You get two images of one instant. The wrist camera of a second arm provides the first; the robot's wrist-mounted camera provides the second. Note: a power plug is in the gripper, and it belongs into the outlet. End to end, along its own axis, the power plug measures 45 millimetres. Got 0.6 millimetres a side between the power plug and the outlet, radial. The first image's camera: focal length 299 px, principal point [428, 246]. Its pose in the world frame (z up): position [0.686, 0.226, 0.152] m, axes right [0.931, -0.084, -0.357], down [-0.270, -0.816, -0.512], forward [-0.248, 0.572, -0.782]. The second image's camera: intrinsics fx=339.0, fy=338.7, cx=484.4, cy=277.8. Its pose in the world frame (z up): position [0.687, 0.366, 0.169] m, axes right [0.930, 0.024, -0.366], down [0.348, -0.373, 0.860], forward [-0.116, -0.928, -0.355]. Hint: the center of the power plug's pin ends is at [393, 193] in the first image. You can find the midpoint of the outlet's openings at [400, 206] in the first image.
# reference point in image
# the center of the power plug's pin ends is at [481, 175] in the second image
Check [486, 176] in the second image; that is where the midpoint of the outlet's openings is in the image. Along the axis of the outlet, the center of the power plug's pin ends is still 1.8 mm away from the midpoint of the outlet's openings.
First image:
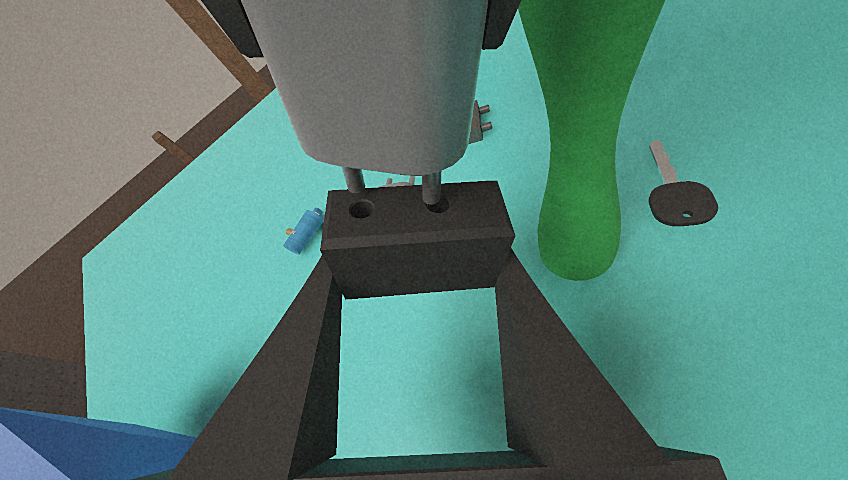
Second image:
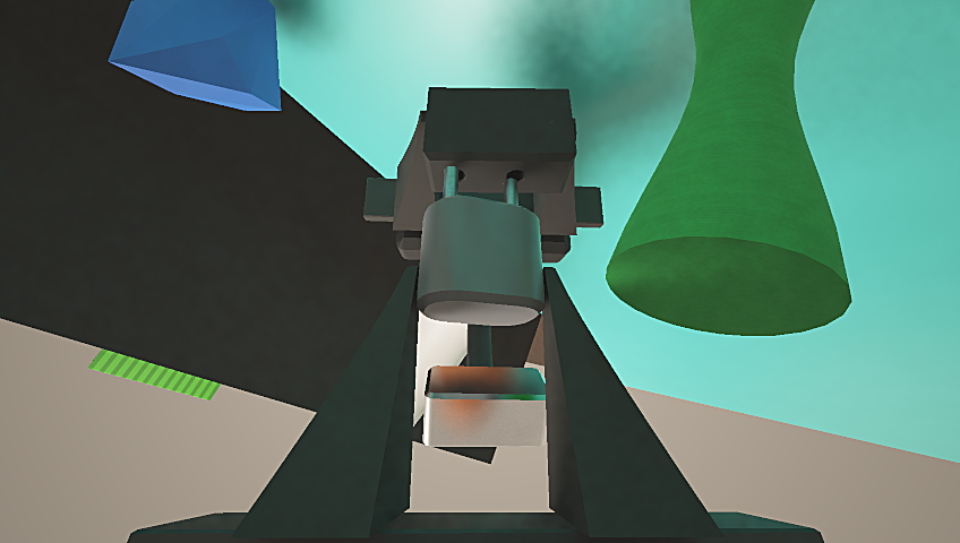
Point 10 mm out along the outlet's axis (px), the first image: [397, 175]
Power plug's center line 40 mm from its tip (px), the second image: [480, 297]
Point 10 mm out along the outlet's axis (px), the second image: [486, 202]
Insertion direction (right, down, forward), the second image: [0.00, -0.93, 0.37]
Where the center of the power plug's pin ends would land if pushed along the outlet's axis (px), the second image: [481, 170]
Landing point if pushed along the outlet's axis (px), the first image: [394, 198]
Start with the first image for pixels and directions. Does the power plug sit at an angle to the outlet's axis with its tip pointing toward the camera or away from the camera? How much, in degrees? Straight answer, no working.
0°
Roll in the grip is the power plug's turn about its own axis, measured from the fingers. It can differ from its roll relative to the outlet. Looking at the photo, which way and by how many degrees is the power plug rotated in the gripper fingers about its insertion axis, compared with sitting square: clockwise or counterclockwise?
clockwise, 16°
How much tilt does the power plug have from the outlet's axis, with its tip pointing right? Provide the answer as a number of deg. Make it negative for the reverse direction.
0
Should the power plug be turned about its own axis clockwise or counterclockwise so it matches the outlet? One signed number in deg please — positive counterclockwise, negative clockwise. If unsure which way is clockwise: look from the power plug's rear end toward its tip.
16
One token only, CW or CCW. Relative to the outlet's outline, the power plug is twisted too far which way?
CW
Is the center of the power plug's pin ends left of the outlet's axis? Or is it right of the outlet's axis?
Left
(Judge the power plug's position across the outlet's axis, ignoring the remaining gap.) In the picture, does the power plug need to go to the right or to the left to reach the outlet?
It needs to go to the right.
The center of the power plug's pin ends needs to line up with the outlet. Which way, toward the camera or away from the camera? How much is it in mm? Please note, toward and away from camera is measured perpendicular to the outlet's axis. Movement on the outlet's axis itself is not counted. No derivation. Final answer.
Toward, 3 mm
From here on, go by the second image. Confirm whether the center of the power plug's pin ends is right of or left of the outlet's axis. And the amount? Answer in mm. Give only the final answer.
Left, 1 mm
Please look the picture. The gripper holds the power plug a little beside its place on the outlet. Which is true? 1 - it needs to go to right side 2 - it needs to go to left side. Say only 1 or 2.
1
